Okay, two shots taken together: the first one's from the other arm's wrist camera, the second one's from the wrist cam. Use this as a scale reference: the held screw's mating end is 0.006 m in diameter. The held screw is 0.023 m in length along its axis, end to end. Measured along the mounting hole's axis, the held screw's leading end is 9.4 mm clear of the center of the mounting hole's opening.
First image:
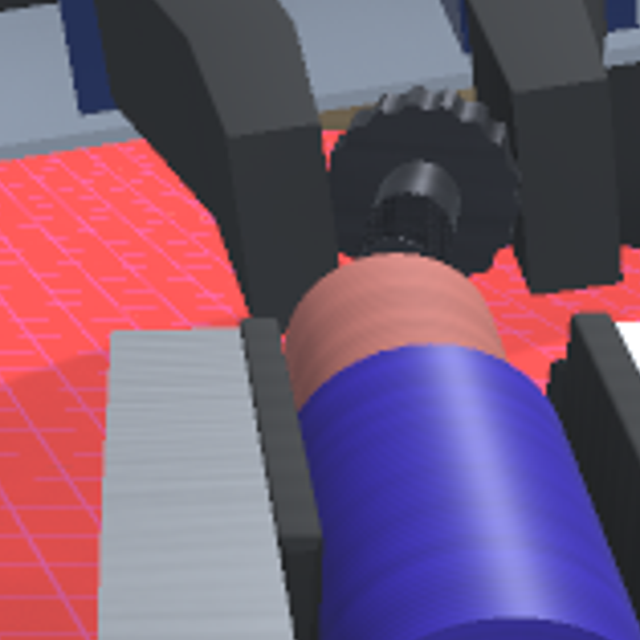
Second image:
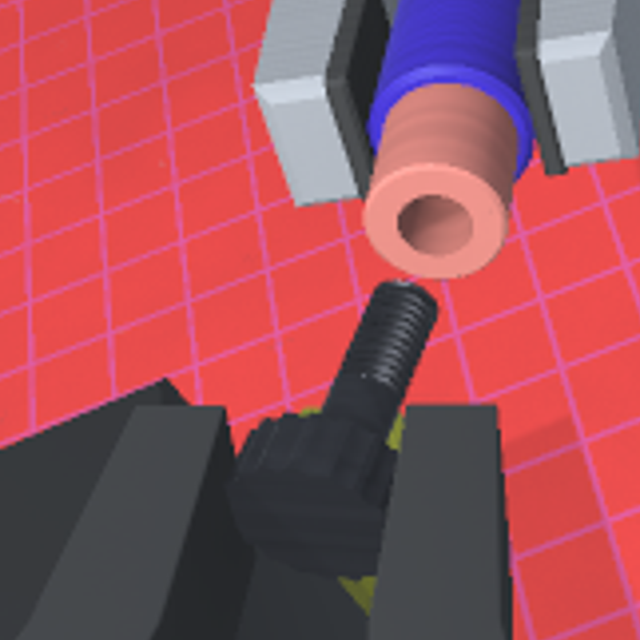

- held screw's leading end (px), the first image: (394, 282)
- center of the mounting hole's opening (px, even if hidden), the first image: (388, 344)
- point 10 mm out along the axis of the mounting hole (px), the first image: (368, 269)
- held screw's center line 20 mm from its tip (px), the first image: (422, 190)
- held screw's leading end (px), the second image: (406, 301)
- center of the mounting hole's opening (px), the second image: (435, 225)
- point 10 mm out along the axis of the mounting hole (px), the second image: (422, 297)
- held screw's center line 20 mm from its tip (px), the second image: (324, 494)
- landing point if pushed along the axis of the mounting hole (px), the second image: (419, 233)
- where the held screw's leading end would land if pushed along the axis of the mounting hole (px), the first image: (414, 352)
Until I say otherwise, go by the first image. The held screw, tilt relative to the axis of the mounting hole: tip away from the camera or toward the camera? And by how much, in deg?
toward, 11°
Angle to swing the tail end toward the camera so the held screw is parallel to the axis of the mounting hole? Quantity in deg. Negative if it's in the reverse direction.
11
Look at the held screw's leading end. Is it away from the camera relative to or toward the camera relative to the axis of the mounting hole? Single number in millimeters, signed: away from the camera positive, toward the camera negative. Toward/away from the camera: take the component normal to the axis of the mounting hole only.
1
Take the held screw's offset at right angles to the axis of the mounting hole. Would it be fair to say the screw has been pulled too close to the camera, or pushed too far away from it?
pushed
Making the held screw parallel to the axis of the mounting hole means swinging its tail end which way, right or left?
left
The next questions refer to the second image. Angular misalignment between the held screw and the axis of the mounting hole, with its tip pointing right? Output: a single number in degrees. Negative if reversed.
10
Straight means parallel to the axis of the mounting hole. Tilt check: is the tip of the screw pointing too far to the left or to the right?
right
